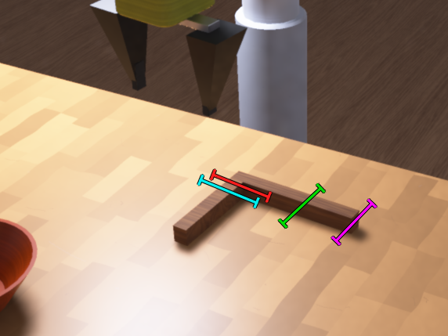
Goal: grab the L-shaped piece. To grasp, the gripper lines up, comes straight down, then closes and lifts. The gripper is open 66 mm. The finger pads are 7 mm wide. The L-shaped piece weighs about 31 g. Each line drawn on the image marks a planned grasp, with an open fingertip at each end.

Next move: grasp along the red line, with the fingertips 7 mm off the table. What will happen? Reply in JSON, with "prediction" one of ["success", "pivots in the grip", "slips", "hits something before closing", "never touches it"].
{"prediction": "hits something before closing"}
